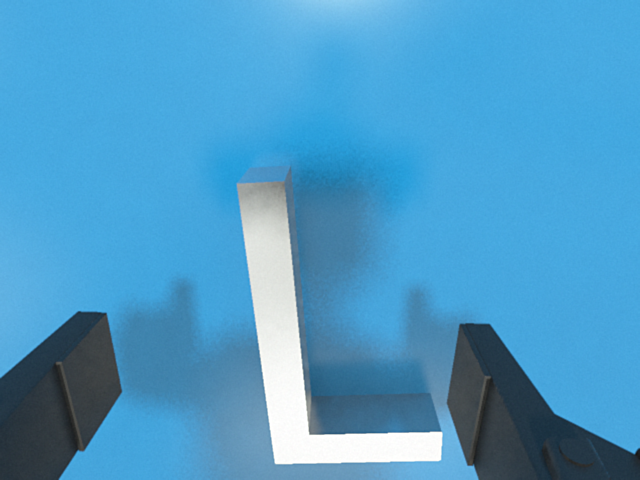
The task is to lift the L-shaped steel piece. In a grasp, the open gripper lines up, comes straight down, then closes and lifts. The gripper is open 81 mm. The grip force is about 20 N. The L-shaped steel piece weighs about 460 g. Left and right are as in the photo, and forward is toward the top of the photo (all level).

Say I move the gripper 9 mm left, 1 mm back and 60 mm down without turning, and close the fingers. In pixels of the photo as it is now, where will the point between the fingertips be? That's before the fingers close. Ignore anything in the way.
(276, 259)

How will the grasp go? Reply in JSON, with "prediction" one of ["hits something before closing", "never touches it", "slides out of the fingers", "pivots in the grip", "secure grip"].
{"prediction": "secure grip"}
